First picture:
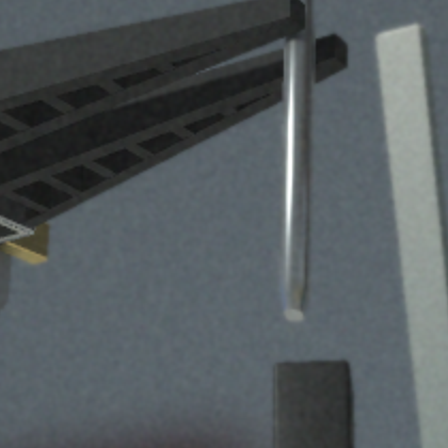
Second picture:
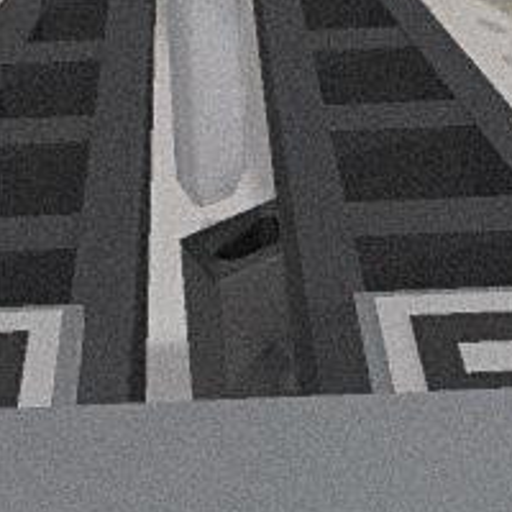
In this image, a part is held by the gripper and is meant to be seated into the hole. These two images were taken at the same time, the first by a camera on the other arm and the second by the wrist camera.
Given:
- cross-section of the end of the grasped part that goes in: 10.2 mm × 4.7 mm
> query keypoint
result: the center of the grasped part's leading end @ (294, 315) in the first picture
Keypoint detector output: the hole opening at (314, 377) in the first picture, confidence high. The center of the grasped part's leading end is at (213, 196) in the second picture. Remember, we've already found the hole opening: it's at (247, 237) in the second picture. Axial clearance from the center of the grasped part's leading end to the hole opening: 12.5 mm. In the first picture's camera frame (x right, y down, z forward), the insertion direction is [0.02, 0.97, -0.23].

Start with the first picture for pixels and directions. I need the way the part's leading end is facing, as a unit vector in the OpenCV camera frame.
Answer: [-0.01, 0.98, -0.19]
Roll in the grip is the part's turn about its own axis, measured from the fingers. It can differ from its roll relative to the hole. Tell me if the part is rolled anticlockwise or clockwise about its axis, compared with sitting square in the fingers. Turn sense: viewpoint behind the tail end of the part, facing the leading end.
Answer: anticlockwise
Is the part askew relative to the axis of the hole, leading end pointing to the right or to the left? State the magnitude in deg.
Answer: left, 2 degrees
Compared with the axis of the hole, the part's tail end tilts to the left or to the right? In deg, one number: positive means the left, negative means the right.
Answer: -2
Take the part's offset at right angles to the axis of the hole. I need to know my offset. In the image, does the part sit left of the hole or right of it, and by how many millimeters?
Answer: Left of it, 3.1 mm
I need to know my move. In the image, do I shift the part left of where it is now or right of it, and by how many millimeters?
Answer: Right of it, 3.1 mm
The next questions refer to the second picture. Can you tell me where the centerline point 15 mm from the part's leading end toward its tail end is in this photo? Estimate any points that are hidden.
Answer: (208, 96)
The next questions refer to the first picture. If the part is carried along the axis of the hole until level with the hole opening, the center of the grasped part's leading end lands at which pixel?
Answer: (295, 391)
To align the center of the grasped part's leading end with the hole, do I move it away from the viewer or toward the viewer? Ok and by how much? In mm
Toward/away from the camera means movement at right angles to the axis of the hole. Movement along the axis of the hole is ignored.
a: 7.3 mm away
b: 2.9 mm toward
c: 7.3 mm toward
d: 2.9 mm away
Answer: c
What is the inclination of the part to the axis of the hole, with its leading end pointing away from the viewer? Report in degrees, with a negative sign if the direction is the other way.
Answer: 3
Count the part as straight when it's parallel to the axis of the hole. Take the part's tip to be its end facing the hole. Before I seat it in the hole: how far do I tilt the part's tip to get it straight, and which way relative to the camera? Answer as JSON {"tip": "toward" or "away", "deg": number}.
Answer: {"tip": "toward", "deg": 3}
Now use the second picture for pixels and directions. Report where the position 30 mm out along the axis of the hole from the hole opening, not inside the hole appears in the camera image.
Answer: (237, 53)
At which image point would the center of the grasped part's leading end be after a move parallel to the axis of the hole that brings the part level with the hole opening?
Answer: (218, 272)
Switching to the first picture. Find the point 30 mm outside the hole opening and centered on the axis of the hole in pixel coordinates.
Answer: (311, 193)
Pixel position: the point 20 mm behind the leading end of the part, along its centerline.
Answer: (296, 198)
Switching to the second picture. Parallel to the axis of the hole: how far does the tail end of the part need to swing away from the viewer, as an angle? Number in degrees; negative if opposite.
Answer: -3
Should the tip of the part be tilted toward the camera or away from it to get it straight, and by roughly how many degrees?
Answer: Away from the camera, 3°
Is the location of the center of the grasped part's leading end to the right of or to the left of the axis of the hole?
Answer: left
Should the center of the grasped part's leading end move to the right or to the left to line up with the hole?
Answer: right
